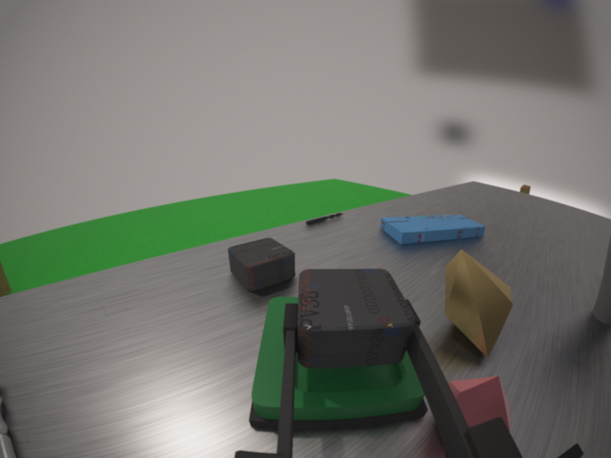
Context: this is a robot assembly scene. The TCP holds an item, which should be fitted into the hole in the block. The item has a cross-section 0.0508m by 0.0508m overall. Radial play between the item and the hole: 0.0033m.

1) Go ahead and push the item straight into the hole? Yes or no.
Yes. It's lined up and straight, so push it straight in.

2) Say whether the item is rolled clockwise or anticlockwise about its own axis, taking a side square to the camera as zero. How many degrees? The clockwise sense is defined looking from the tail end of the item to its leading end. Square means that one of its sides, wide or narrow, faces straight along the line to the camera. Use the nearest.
12.7° anticlockwise

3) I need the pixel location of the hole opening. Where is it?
(344, 348)

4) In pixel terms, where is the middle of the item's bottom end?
(347, 332)

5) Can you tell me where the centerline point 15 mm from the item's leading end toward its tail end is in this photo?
(349, 310)

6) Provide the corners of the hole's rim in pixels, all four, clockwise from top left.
(294, 317), (381, 315), (407, 382), (290, 390)

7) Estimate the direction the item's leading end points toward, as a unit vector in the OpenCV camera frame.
[-0.01, 0.94, 0.33]

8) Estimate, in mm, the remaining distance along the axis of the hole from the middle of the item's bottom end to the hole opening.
14 mm

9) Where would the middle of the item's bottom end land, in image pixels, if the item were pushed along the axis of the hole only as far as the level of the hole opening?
(344, 349)

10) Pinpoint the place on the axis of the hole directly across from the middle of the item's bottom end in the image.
(346, 330)

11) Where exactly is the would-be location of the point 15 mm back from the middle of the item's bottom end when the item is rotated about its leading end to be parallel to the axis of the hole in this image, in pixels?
(349, 310)
